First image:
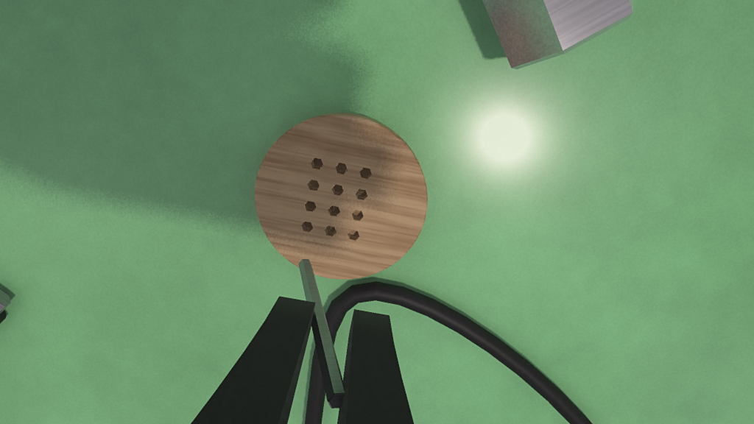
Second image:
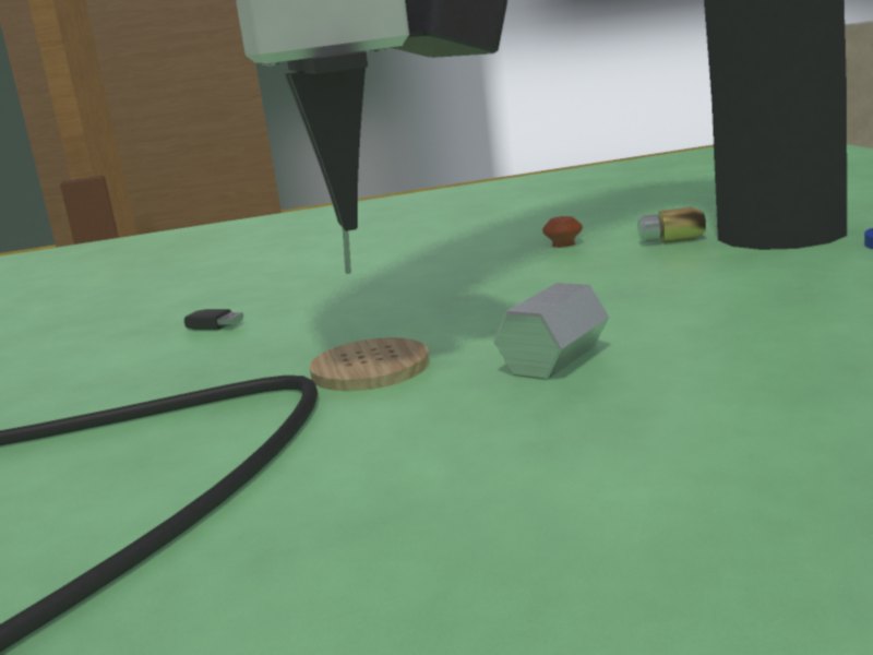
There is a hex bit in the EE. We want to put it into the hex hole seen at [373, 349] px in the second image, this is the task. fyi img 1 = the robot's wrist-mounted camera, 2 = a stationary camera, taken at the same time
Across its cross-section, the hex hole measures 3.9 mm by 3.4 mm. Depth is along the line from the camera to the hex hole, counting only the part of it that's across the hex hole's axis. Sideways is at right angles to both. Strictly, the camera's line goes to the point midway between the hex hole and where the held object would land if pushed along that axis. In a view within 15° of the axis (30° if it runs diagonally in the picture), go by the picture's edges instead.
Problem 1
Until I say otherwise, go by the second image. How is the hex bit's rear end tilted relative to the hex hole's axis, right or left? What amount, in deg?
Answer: Right, 5 degrees
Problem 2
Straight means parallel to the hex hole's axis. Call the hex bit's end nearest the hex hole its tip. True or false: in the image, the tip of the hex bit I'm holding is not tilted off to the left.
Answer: False
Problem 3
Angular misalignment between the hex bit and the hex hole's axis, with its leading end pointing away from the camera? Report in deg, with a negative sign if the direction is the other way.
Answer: 15
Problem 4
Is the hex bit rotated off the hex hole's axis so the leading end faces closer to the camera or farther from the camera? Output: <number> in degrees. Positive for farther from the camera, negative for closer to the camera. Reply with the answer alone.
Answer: 15
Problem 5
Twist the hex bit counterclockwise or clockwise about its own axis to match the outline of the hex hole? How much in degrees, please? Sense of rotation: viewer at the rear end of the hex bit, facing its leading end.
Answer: 0 degrees
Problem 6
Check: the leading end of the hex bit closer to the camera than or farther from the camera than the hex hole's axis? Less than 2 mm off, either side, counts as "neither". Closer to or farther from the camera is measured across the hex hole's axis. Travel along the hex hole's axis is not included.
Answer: Closer
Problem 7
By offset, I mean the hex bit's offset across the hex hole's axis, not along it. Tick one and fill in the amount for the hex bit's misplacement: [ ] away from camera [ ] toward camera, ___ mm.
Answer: Toward camera, 5.9 mm
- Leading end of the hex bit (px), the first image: (304, 263)
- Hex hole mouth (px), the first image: (313, 185)
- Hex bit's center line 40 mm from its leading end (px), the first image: (332, 376)
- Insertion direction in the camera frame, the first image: [0.00, -0.33, 0.94]
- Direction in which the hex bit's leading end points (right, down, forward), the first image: [-0.27, -0.32, 0.91]
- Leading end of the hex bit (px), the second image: (348, 272)
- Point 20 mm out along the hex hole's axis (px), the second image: (367, 310)
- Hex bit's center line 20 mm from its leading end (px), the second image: (345, 233)
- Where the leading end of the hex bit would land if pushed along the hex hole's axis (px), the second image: (361, 355)
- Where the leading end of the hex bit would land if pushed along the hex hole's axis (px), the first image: (325, 208)
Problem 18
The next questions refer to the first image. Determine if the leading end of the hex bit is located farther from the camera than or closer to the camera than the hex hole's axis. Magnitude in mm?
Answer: Farther, 5.6 mm
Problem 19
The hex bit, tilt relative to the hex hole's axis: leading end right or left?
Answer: Left
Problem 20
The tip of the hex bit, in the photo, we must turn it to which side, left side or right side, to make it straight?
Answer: right
